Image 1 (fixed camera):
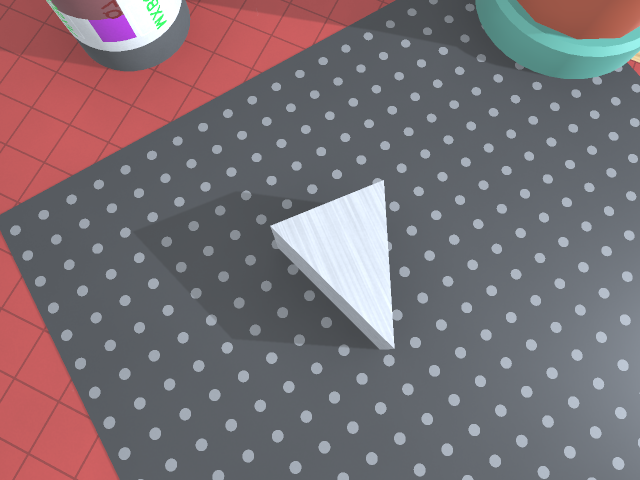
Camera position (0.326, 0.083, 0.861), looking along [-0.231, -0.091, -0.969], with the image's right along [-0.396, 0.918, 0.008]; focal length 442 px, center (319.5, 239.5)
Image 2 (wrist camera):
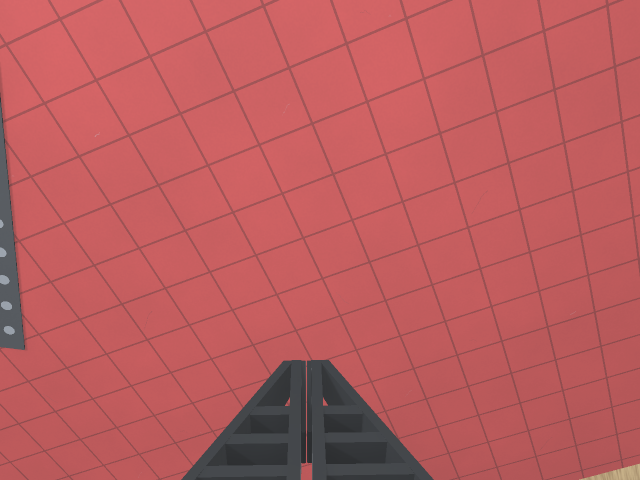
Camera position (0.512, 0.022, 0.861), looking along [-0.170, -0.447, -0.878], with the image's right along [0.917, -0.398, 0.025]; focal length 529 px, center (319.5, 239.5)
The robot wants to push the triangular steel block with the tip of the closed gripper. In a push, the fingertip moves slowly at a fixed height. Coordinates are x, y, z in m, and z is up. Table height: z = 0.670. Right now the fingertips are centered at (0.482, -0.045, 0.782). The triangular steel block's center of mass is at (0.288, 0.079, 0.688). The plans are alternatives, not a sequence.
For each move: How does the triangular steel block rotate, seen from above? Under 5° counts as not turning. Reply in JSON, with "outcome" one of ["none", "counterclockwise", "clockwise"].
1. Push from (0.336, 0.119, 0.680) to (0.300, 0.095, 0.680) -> {"outcome": "counterclockwise"}
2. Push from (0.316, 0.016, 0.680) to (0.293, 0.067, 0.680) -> {"outcome": "clockwise"}
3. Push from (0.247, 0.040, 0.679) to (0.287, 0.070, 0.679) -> {"outcome": "counterclockwise"}
